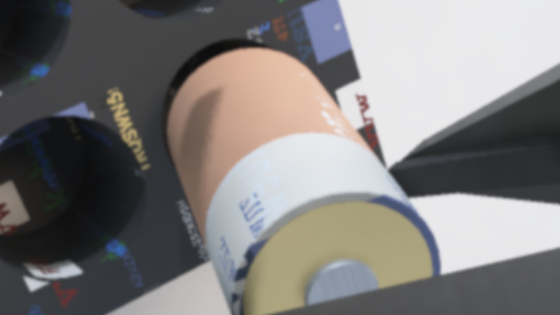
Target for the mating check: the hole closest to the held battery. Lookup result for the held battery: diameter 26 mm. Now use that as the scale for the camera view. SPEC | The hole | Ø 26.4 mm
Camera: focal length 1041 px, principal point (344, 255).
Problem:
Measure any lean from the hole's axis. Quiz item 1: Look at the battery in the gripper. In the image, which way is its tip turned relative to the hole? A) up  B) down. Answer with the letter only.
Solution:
A
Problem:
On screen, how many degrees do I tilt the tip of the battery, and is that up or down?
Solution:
17.1°, down
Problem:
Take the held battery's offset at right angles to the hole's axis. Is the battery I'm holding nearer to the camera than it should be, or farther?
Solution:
It's nearer than it should be.
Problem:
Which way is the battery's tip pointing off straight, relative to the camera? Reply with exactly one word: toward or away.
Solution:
away
